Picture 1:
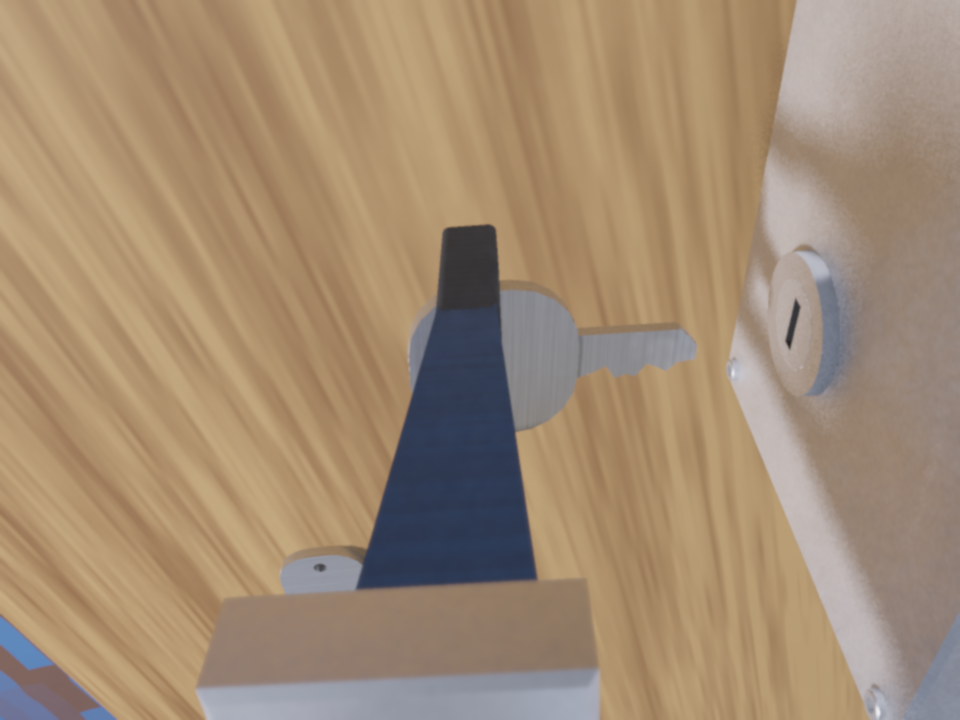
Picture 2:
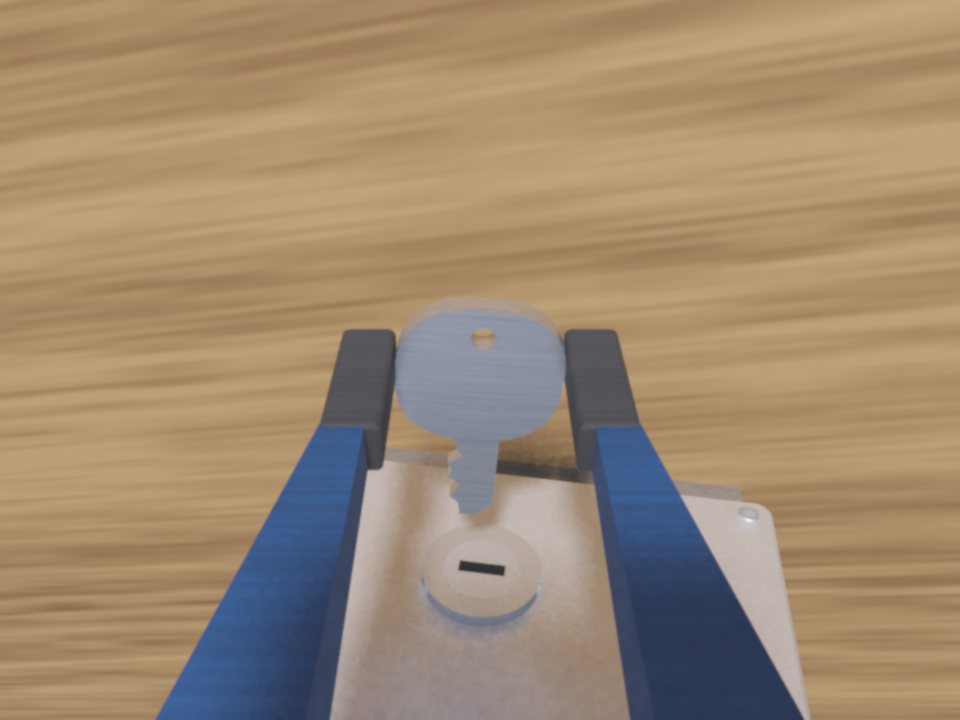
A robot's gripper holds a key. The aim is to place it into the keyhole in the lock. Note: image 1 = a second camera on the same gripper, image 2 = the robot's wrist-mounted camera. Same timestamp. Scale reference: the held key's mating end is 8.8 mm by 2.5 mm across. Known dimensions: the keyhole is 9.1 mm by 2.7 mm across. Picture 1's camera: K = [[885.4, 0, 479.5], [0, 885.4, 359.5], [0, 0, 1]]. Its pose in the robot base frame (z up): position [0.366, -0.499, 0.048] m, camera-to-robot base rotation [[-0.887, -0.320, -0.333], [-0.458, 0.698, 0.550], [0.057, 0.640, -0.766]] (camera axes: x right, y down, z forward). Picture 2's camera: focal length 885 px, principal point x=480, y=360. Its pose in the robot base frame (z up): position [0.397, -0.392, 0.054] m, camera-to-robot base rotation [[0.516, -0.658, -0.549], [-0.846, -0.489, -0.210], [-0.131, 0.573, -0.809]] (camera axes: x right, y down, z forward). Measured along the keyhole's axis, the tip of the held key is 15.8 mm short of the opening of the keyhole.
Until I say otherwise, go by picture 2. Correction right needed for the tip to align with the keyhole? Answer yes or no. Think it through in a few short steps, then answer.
Tip at x=466, y=509, keyhole at x=481, y=568
Gap along the axis ≈ 15.8 mm
Pushed straight in, it lands at x=464, y=567
Its miss has a component of 17.4 px left
Scale that way ≈ 5.13 px/mm
Offset = 17.4 / 5.13 = 3.4 mm
Final answer: Yes
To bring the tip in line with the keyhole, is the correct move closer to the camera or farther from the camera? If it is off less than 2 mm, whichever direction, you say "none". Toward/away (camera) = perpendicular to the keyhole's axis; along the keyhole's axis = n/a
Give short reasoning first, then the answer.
Picture 2: tip at x=466, y=509, keyhole at x=481, y=568
Picture 1: tip at x=693, y=347, keyhole at x=792, y=324
Let g be the gap along the axis, d the offset away from picture 2's camera, and s the offset to the right in picture 2
s ≈ -3.4 mm
In picture 2 it looks 10.4 mm out along the axis: 0.66 g + 0.75 d + 0.01 s = 10.4
In picture 1 it looks 15.4 mm out along the axis: 0.94 g + 0.3 d - 0.19 s = 15.4
Solving: g = 15.7 mm, d = 0.1 mm
Final answer: none
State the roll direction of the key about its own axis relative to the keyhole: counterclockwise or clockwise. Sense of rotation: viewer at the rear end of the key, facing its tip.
Counterclockwise
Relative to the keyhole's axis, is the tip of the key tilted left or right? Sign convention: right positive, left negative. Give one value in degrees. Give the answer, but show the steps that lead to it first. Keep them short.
Tip at x=466, y=509
30 mm back along its center line: x=478, y=386
If it were straight, that would be at x=471, y=379
The difference has a component of 7.5 px right
At about 6.09 px/mm, that's 7.5 / 6.09 = 1.2 mm
Its rear end leans asin(1.2 / 30) = 2° that way, so its tip points left
Final answer: -2
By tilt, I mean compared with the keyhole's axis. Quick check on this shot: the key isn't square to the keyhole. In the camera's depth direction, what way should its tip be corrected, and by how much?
Toward the camera, 3°
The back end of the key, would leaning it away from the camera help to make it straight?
Yes
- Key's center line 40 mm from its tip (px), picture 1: x=449, y=363
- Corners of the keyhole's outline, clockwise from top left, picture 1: x=795, y=296, x=801, y=306, x=790, y=351, x=785, y=341
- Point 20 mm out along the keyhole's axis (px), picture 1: x=669, y=332
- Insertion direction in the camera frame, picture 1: [1.00, -0.06, 0.02]
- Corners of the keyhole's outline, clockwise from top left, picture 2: x=459, y=560, x=505, y=565, x=504, y=576, x=457, y=570
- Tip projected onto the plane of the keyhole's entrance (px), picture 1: x=789, y=341
